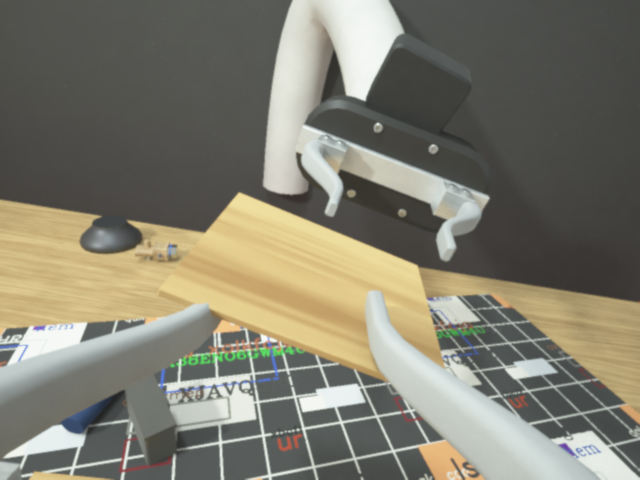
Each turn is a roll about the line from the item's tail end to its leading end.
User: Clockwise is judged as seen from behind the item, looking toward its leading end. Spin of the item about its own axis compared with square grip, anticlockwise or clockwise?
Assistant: clockwise
